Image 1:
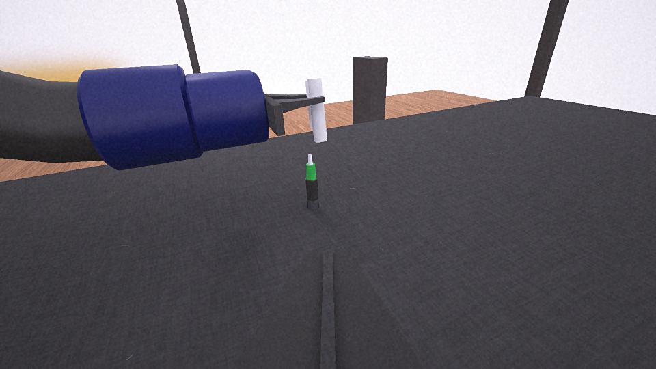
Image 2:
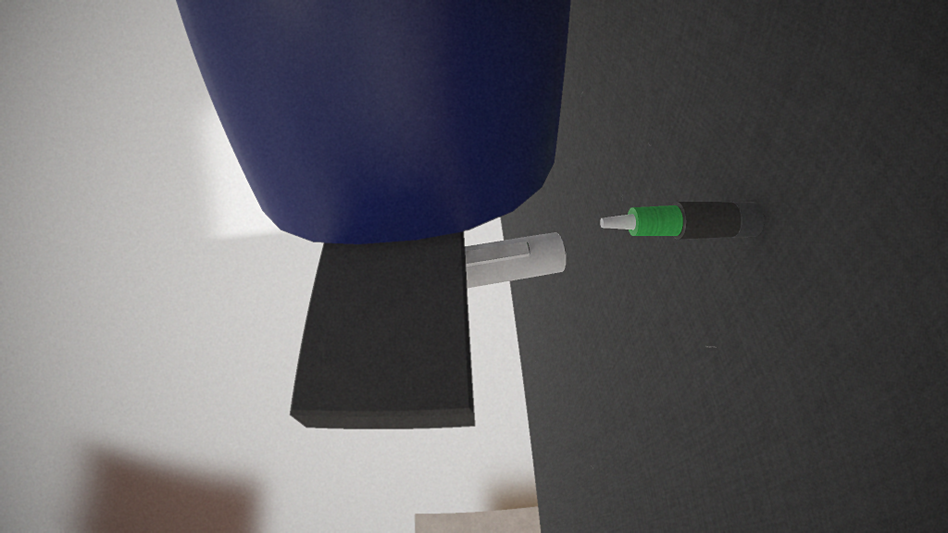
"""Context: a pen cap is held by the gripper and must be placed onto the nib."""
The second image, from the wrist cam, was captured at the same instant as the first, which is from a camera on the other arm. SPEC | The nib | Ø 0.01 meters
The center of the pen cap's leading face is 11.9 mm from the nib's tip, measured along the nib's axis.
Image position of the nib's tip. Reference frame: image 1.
(309, 154)
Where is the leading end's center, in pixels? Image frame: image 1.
(320, 140)
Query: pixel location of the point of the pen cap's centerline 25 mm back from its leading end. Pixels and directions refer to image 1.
(318, 115)
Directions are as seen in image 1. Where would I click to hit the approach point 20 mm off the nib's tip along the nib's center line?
(308, 134)
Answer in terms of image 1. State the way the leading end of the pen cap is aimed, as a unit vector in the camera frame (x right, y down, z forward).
[0.09, 0.93, 0.35]
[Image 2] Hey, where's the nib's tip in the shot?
(601, 222)
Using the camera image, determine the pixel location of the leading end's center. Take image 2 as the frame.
(559, 252)
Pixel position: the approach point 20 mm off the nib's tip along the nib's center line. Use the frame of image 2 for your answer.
(538, 225)
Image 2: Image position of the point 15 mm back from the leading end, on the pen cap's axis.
(514, 259)
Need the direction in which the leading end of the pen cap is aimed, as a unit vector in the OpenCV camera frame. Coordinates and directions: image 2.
[0.98, -0.16, 0.11]
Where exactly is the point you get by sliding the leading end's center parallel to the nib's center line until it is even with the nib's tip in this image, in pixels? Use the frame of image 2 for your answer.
(594, 250)
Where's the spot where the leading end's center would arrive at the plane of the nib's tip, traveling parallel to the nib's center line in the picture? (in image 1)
(321, 152)
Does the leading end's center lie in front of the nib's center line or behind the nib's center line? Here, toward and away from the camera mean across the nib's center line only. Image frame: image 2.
Behind
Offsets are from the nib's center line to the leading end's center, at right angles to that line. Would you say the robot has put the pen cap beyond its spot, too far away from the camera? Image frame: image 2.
Yes
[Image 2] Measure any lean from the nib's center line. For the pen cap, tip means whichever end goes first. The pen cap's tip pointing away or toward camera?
away
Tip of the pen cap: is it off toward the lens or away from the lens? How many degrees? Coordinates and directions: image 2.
Away from the lens, 5°
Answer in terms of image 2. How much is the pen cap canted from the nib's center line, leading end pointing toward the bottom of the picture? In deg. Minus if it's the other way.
-5
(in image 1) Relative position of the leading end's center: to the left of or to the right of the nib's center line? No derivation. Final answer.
Right
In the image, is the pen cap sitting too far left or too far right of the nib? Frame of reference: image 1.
Right
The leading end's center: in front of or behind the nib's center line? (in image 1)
Behind
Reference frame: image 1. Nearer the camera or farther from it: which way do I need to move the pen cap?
Nearer the camera.
